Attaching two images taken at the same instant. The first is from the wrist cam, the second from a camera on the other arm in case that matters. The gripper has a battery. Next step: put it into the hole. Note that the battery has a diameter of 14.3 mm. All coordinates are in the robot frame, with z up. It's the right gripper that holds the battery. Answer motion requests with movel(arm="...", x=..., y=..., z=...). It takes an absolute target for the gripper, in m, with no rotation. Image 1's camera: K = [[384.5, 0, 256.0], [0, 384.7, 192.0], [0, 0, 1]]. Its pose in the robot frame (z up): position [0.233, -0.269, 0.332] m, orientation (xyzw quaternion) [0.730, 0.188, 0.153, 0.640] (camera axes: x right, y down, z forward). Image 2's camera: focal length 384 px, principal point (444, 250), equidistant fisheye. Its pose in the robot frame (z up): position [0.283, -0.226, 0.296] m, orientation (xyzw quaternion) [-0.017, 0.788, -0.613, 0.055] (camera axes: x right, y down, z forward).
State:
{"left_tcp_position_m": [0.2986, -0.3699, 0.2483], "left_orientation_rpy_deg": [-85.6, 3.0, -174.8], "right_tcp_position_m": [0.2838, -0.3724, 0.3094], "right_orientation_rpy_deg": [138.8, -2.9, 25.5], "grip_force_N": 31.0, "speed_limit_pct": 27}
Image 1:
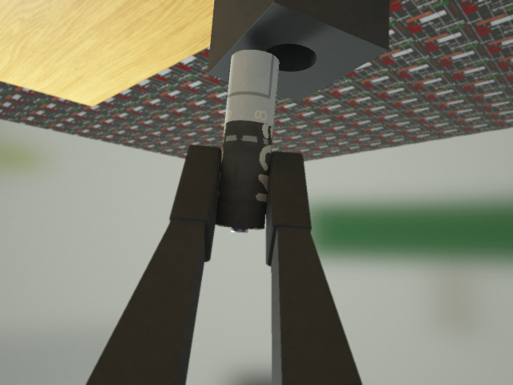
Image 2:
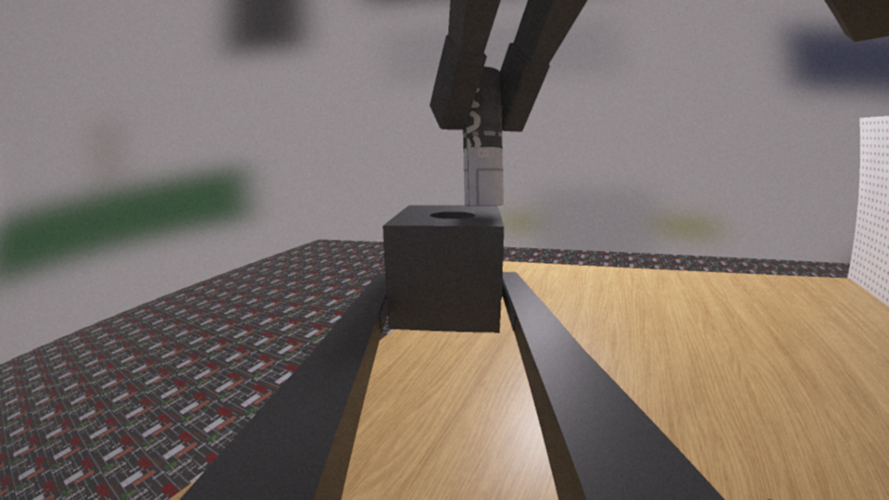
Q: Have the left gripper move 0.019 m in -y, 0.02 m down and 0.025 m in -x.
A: movel(arm="left", x=0.2736, y=-0.3889, z=0.2283)
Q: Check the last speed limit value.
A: 27%
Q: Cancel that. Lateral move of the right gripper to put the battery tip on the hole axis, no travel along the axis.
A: movel(arm="right", x=0.2952, y=-0.3717, z=0.3101)
